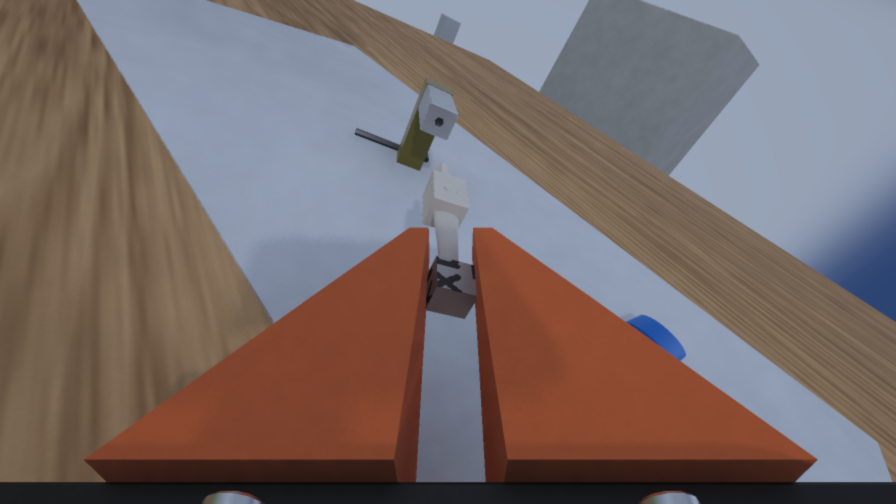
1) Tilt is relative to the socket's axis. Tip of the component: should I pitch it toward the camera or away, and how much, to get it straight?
Away, 4°
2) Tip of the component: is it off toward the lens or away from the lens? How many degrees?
Toward the lens, 4°
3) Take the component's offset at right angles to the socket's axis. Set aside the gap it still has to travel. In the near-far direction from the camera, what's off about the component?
It's too near the camera.
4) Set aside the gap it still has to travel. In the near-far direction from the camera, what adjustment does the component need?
Move it farther from the camera.
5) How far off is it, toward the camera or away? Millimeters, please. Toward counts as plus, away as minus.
+3 mm
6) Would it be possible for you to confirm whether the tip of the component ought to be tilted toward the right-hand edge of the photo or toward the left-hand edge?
It ought to be tilted toward the left-hand edge.
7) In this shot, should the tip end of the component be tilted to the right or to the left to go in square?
It should be tilted to the left.
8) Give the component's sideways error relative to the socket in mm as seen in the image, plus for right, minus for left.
-2 mm
